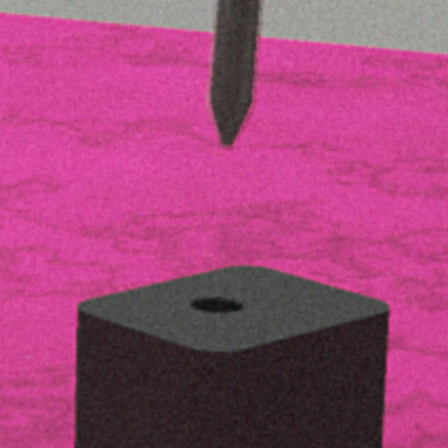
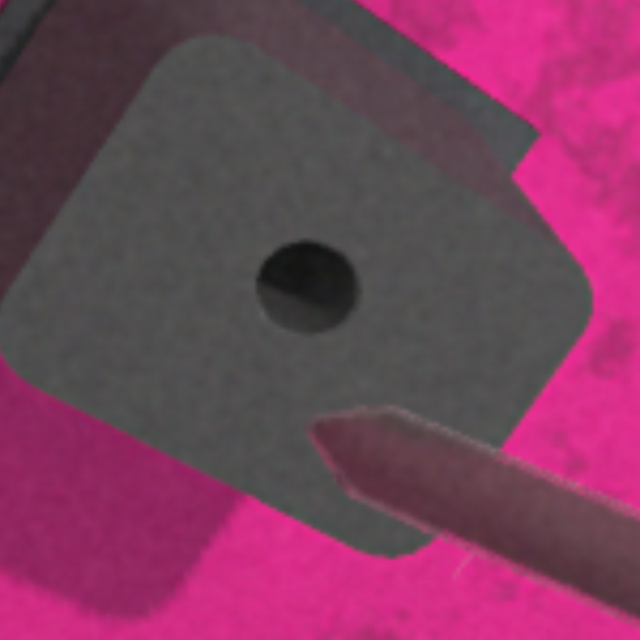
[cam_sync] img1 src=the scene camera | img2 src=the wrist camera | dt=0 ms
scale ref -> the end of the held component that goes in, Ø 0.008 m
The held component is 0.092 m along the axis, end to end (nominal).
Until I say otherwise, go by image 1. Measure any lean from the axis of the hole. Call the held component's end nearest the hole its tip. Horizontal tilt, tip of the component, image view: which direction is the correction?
Right

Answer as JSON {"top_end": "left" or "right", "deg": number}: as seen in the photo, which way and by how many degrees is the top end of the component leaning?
{"top_end": "right", "deg": 3}

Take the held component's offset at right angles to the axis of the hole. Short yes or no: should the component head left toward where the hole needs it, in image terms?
Yes

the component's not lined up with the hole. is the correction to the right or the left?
to the left

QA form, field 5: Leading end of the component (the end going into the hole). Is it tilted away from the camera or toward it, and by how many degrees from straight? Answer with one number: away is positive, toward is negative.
-29°

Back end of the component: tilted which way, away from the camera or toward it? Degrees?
Away from the camera, 29°

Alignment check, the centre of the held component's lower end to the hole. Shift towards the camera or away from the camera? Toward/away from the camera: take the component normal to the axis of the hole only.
Away

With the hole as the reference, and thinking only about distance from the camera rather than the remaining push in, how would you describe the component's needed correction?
Further from the camera

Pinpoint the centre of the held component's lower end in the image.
(226, 149)

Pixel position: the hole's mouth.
(217, 304)

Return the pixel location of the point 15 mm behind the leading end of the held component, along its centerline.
(234, 61)

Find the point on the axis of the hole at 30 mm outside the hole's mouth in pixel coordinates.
(223, 129)

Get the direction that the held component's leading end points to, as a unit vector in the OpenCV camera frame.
[-0.10, 0.97, -0.23]

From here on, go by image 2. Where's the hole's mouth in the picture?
(307, 290)

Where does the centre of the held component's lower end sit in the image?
(316, 426)

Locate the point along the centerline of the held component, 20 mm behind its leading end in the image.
(486, 501)

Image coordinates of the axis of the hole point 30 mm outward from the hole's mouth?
(373, 420)

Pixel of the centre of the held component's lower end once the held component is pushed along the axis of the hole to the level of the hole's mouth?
(261, 305)

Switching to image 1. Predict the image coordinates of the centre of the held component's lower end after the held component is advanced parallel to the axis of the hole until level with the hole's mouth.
(221, 312)
